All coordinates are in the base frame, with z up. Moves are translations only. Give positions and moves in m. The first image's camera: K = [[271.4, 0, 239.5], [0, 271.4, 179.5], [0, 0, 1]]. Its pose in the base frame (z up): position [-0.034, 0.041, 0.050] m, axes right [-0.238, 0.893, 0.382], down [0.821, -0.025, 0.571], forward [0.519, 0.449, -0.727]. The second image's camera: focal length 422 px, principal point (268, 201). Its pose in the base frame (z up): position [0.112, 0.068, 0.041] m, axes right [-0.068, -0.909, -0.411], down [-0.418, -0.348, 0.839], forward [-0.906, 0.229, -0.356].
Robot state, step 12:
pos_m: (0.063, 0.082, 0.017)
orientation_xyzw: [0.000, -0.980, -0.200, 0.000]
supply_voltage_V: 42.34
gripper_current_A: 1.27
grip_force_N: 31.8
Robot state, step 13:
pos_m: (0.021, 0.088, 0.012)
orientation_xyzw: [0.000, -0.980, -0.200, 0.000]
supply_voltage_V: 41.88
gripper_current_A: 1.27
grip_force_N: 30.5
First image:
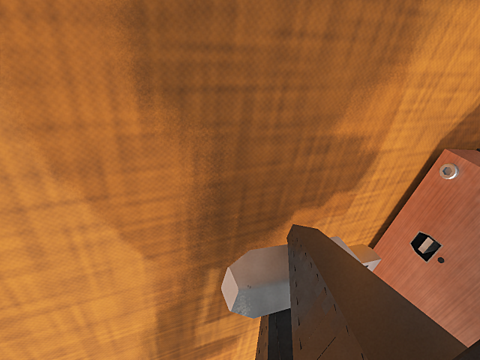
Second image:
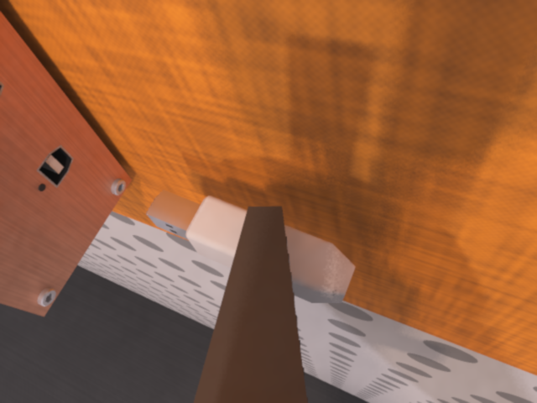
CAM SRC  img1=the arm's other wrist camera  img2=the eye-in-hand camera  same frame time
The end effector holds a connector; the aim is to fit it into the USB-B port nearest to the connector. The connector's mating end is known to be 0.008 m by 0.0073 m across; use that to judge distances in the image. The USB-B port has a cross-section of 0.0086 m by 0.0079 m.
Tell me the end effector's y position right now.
0.088

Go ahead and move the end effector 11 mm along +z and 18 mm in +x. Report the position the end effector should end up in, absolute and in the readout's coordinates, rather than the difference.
(0.039, 0.088, 0.023)

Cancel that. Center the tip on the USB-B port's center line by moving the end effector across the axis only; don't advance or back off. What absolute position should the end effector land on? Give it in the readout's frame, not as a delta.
(0.021, 0.088, 0.012)

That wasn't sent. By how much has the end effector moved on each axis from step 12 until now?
(-0.042, 0.006, -0.005)
